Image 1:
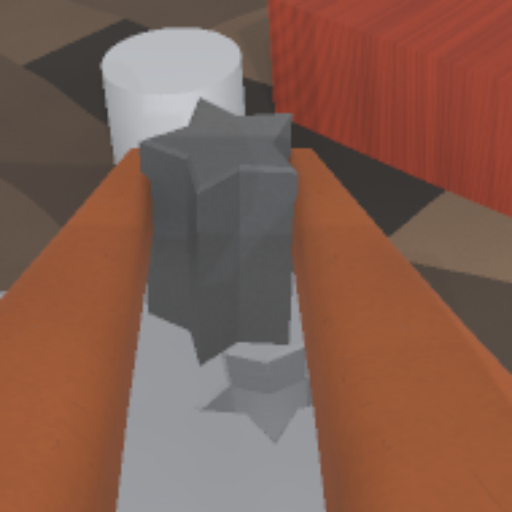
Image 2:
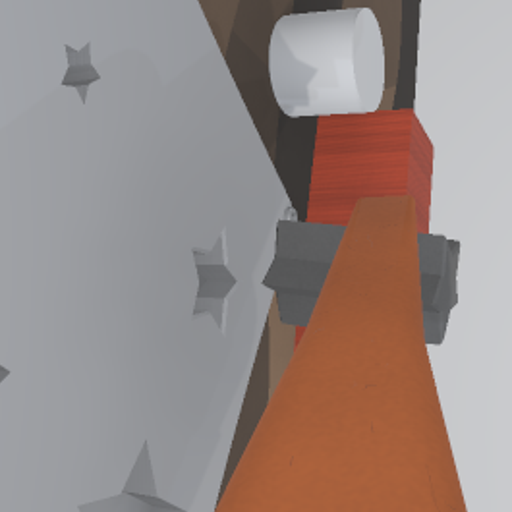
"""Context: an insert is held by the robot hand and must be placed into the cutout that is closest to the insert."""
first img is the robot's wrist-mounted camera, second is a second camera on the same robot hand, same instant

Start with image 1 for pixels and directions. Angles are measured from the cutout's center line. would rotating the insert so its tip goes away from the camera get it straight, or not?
no
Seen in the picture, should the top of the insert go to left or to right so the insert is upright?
left
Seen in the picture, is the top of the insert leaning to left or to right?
right
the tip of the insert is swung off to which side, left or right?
left
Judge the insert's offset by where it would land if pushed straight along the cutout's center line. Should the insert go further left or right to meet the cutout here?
right
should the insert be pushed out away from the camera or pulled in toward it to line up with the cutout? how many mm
pushed out away from the camera, 2.0 mm
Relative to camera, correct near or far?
Far
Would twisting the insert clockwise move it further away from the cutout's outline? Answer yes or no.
Yes
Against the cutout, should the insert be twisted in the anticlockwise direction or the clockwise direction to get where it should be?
anticlockwise
